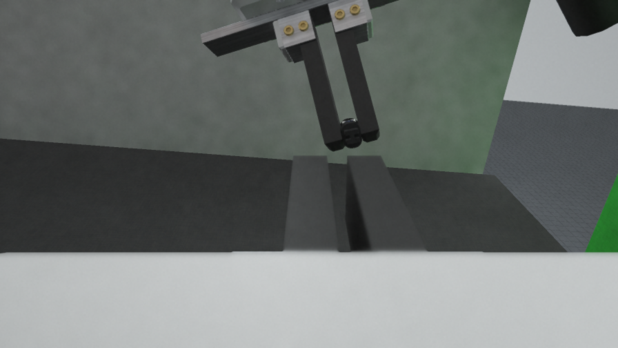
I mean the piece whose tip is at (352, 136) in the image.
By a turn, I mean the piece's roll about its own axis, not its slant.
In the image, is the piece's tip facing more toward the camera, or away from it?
Toward

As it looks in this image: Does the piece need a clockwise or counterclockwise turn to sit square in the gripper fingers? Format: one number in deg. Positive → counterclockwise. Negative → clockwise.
+5

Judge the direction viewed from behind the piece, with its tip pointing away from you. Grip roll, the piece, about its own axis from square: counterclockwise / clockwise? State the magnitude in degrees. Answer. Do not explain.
5 deg counterclockwise
